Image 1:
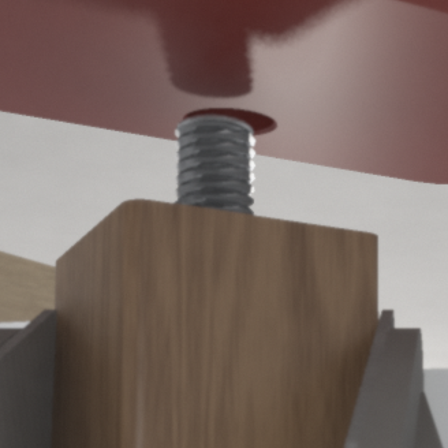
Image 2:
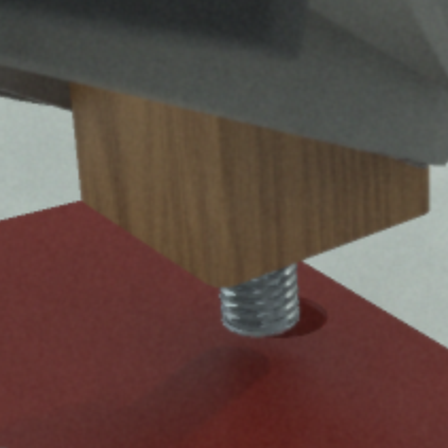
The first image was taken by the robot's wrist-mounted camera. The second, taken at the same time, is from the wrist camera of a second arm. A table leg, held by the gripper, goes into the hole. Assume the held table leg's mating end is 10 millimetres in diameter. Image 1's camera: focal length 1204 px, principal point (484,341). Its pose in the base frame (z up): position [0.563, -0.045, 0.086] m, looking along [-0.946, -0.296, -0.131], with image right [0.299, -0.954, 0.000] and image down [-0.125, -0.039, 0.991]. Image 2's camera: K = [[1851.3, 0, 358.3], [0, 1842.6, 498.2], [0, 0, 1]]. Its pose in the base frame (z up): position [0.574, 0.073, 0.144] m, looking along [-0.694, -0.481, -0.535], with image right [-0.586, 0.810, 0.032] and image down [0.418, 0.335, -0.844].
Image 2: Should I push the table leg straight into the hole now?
Not yet. Tilt the table leg's tail end 3 degrees right and 3 degrees away from the camera, pivoting on its tip. Move the table leg 2.5 mm right and 7.4 mm away from the camera. Then guide it straight in.
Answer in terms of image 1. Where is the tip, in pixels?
(215,127)
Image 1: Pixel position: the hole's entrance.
(230,122)
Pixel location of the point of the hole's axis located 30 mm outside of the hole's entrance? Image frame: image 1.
(224,344)
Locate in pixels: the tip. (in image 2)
(260,319)
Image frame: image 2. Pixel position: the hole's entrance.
(280,315)
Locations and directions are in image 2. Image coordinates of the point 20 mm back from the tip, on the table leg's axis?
(252,173)
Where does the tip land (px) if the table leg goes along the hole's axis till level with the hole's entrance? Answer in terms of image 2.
(260,341)
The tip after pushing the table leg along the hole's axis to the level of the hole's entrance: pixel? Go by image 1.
(215,103)
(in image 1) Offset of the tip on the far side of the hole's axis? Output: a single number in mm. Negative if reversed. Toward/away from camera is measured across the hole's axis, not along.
-7.5
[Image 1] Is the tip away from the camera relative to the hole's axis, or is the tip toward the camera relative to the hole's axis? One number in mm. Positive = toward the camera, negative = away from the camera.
7.5
